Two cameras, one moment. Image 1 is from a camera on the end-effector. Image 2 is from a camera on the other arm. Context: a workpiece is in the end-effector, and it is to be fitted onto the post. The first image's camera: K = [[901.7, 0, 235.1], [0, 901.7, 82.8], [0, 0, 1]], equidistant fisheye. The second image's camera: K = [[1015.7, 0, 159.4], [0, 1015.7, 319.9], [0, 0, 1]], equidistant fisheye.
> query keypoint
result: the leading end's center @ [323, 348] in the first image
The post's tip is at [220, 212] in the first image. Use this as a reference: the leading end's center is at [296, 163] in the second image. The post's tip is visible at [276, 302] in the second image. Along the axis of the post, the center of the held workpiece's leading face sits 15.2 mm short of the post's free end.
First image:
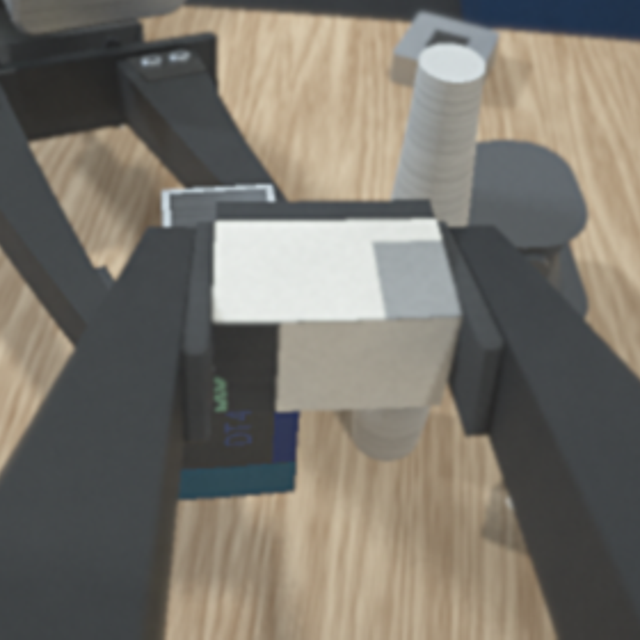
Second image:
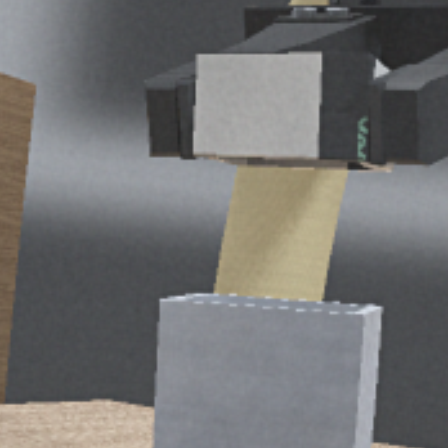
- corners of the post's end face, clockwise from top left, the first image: [162, 190], [271, 184], [282, 234], [164, 241]
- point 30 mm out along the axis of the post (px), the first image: [217, 34]
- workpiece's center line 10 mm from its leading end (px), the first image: [329, 279]
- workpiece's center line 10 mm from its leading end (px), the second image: [300, 87]
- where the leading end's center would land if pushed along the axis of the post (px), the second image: [290, 281]
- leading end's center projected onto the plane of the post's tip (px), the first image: [314, 435]
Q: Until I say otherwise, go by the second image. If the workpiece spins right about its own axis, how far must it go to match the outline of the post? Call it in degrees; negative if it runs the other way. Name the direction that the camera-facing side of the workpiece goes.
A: 5
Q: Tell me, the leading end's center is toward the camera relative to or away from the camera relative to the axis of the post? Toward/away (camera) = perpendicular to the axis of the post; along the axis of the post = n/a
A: away
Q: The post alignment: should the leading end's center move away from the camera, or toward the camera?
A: toward
